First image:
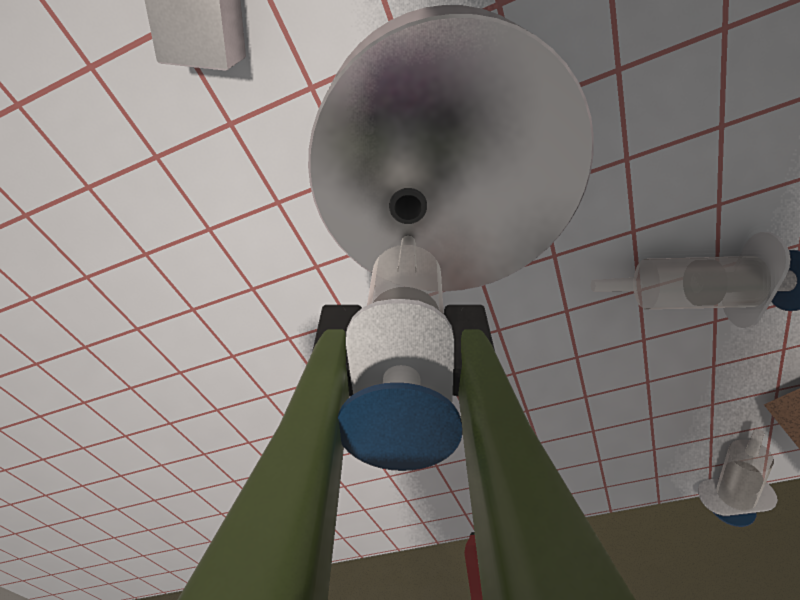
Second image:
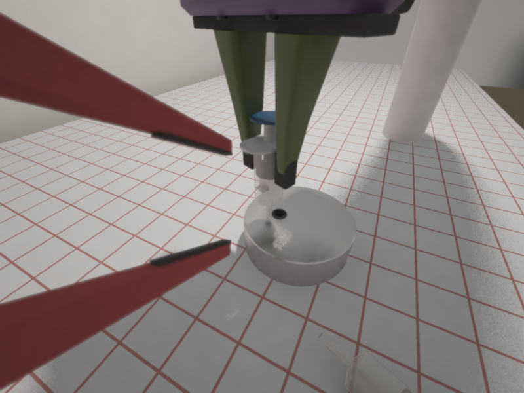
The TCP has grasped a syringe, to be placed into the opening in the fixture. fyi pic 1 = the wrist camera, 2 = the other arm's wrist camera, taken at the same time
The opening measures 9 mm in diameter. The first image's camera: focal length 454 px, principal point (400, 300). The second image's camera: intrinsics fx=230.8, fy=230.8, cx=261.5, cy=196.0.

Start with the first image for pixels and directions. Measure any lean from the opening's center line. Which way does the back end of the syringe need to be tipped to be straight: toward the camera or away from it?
The back end needs to be tipped away from the camera.
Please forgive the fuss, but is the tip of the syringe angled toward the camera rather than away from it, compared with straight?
No
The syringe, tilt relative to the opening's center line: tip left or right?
right
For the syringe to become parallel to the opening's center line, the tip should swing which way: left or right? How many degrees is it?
2.1 deg left
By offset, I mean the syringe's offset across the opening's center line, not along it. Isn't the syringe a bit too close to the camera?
No
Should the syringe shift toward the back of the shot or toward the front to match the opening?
Toward the front
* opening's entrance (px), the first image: (408, 207)
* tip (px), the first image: (408, 241)
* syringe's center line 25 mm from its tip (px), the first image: (406, 281)
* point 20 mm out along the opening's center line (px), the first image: (409, 237)
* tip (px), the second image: (268, 220)
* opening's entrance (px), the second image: (279, 213)
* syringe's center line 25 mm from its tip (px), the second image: (268, 194)
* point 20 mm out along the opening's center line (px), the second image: (280, 193)
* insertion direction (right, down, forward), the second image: [0.00, 0.79, 0.61]
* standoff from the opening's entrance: 0.3 mm
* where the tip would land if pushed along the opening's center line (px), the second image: (268, 220)
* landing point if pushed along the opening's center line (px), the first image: (408, 241)
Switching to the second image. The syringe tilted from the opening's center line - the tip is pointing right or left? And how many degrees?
0.0 deg
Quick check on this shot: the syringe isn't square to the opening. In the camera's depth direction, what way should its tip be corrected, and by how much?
Away from the camera, 3.0°
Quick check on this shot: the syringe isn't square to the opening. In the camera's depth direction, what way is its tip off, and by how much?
Toward the camera, 3.0°
